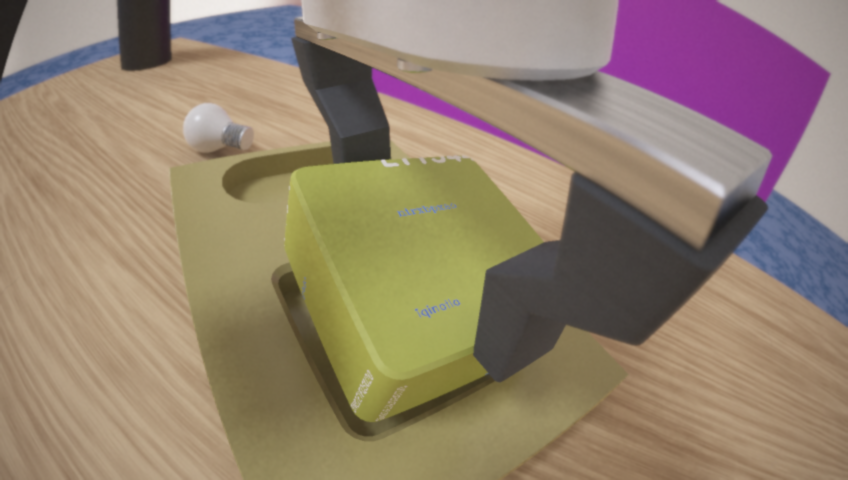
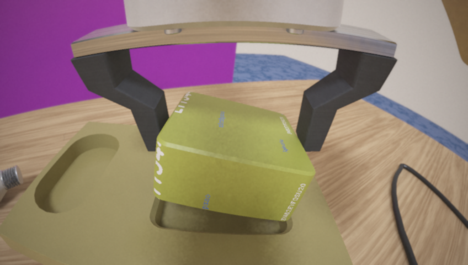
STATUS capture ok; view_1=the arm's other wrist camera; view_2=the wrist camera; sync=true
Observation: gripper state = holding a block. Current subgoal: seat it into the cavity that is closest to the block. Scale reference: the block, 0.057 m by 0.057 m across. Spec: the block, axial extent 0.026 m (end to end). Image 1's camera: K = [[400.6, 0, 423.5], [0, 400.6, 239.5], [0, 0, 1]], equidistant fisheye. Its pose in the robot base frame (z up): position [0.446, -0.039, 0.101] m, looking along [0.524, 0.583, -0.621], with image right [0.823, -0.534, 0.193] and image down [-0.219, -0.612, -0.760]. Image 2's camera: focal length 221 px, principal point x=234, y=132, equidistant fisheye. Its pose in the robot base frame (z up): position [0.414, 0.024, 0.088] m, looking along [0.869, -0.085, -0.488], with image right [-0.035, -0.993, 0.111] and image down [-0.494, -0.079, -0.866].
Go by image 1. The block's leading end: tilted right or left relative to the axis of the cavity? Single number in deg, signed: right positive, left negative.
-7

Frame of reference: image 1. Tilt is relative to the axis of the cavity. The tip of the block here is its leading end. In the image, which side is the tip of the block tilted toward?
Left

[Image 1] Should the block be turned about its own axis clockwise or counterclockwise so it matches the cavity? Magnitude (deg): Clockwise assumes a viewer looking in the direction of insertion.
Counterclockwise, 2 degrees

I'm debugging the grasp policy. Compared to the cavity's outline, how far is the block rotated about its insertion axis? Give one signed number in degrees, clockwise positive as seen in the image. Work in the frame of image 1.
2°

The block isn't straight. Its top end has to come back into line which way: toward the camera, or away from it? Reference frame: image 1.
away

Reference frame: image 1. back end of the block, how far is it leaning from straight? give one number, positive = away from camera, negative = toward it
-4°
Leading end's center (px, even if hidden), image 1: x=410, y=297
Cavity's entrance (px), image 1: x=402, y=312
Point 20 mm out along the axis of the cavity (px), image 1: x=414, y=262
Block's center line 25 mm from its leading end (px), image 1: x=441, y=235
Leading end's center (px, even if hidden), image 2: x=225, y=170
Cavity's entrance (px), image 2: x=222, y=182
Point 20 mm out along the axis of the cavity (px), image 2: x=226, y=149
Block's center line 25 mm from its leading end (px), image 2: x=238, y=125
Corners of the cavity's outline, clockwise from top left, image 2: x=175, y=146, x=269, y=153, x=290, y=230, x=151, y=223
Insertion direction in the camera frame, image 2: [-0.11, 0.87, 0.49]
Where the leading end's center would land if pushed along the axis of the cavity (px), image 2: x=224, y=181
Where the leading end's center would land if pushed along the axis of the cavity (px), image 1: x=406, y=313
